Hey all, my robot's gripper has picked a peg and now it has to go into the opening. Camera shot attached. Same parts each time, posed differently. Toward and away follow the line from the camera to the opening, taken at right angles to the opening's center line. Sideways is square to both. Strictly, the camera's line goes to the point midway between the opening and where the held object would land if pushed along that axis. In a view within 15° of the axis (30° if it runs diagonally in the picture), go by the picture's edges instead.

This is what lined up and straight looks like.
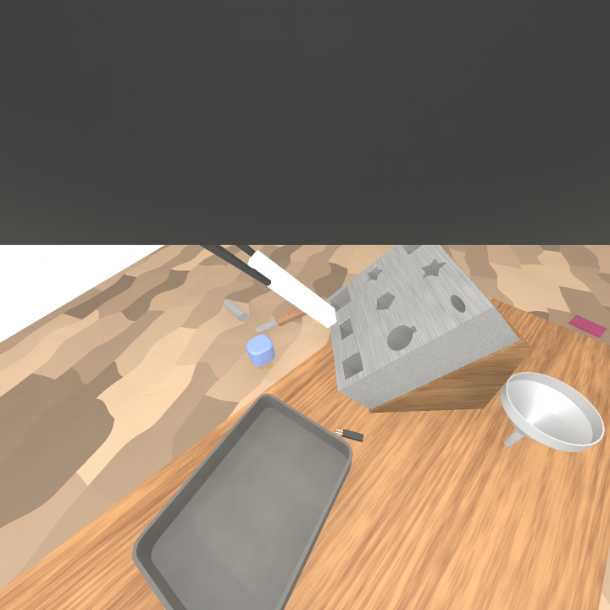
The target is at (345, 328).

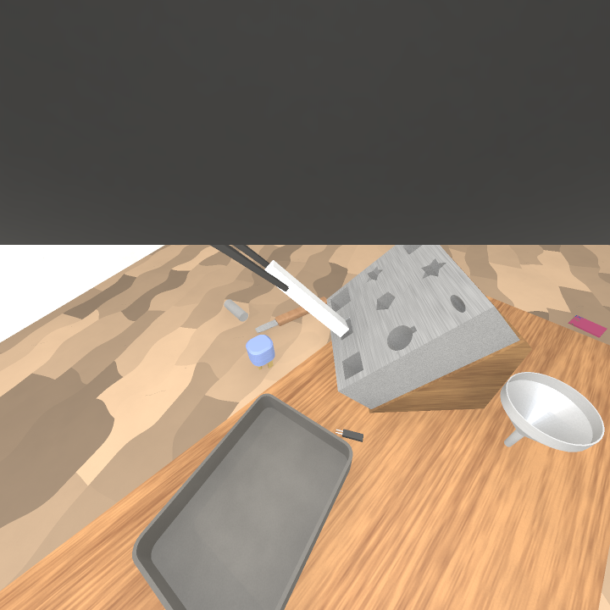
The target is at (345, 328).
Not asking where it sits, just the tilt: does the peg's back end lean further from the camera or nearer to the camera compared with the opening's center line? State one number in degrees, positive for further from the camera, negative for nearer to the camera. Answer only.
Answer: 6
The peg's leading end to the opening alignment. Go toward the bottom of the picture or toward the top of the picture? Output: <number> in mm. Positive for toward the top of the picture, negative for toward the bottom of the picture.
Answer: 1.7
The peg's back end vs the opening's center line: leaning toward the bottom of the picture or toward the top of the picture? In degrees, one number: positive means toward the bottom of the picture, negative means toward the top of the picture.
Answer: -3
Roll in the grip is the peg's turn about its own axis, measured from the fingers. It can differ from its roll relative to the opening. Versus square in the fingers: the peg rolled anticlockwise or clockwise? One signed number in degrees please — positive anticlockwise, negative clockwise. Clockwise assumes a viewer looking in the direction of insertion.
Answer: 0
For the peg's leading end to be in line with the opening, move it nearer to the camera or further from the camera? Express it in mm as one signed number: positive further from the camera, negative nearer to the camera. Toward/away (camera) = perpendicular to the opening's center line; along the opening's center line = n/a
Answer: 3.2

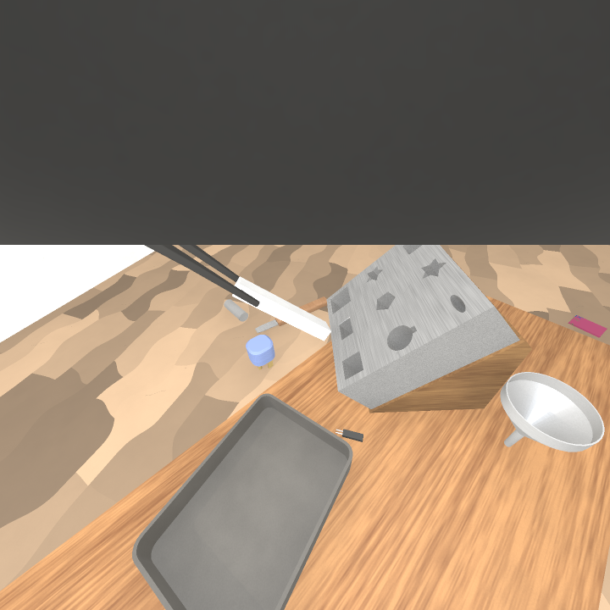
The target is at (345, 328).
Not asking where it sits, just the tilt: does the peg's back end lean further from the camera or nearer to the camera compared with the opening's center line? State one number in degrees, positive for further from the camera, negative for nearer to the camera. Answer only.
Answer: 4
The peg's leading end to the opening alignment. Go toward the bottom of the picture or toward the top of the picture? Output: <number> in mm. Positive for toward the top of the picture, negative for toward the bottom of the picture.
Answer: 14.7
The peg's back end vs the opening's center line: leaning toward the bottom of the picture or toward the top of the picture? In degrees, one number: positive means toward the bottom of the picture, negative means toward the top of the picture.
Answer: 7
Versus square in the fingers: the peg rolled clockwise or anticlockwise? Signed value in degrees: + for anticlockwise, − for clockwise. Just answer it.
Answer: 2

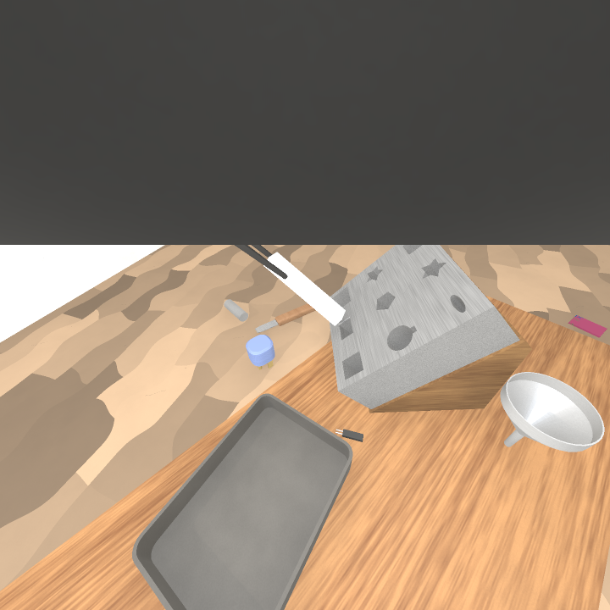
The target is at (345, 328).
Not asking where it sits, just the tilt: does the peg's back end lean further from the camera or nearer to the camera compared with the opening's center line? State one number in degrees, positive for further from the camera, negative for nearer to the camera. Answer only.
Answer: 24
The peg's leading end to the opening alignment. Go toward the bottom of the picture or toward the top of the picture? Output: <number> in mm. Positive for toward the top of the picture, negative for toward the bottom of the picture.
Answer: -5.8
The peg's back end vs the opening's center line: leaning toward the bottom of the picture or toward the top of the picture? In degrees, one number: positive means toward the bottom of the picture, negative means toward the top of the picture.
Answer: -4
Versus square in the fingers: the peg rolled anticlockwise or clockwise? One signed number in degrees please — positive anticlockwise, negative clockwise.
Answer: -16
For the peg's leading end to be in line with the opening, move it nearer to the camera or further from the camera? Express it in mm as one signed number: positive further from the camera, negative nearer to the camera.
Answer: -10.6

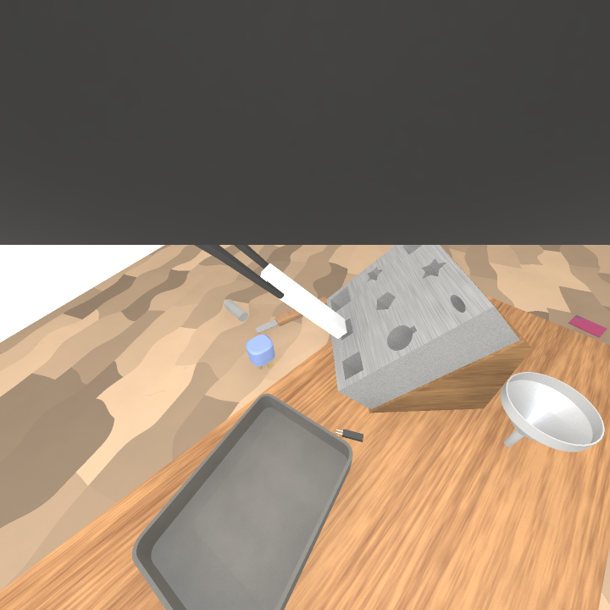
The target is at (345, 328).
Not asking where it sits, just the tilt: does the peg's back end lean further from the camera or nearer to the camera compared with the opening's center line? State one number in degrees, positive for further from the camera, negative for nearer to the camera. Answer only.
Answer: 0
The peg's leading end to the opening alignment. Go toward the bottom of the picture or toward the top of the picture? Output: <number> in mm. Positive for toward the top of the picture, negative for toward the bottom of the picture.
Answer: 2.9
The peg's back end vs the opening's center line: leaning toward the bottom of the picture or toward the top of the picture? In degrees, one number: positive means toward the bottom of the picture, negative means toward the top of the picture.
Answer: 0
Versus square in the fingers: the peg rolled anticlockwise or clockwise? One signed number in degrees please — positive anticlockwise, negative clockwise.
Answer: 0
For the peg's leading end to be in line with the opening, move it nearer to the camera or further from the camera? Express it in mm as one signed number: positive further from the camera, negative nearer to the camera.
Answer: 5.2

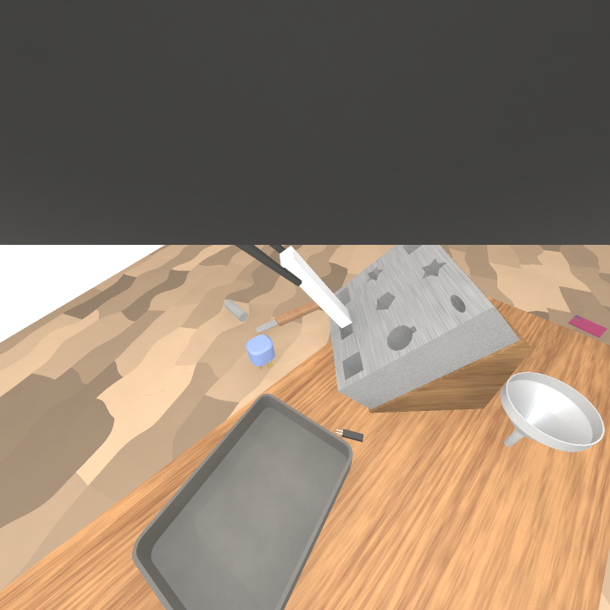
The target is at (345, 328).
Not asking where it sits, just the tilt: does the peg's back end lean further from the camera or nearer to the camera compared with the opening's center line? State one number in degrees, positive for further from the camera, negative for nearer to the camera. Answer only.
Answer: -12
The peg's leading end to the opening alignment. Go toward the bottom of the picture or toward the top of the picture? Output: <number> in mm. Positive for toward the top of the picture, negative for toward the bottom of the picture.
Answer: -7.9
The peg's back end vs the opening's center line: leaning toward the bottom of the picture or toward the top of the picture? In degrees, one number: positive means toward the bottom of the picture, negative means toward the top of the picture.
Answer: -7
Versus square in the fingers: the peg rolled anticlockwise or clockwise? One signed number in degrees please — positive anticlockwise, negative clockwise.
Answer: 5
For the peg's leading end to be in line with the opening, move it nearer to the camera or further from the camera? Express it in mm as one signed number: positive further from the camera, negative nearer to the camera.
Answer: 0.5

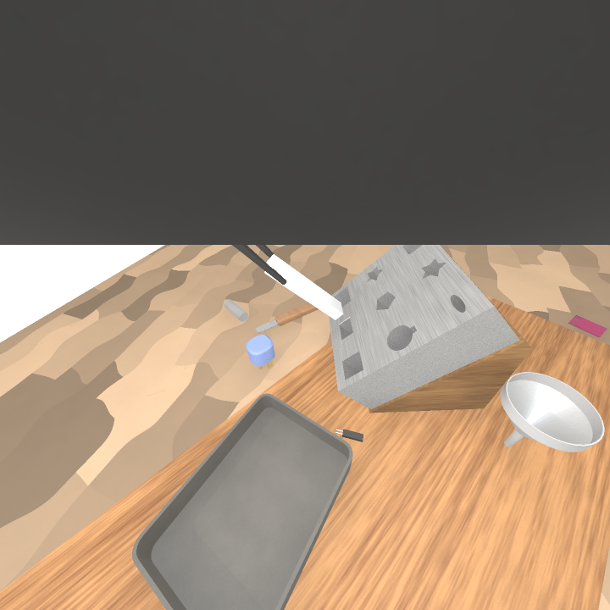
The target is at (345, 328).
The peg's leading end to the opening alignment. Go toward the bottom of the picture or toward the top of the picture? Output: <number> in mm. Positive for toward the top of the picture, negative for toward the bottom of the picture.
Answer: -10.8
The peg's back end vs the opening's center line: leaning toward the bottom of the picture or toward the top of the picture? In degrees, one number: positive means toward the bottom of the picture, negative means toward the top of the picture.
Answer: 2
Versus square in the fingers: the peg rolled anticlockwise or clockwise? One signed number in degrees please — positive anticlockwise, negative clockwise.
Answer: 0
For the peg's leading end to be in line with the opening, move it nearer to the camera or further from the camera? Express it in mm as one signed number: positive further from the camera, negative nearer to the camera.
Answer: -29.5

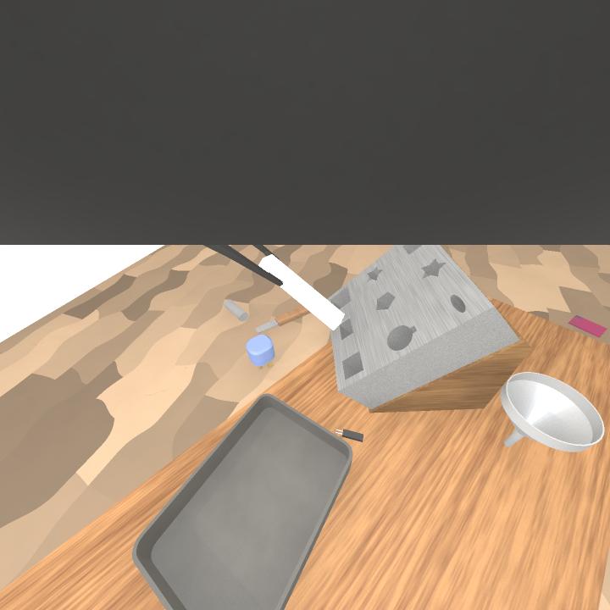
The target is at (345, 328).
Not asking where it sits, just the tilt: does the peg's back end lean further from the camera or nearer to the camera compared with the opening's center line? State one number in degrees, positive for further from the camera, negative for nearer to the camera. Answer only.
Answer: 28
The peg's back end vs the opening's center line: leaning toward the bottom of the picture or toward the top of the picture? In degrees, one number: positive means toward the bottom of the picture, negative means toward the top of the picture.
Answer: -4
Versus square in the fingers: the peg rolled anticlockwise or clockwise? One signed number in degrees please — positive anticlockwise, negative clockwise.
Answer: 6
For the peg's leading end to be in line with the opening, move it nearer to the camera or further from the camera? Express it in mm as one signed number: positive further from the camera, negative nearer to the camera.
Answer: 5.8
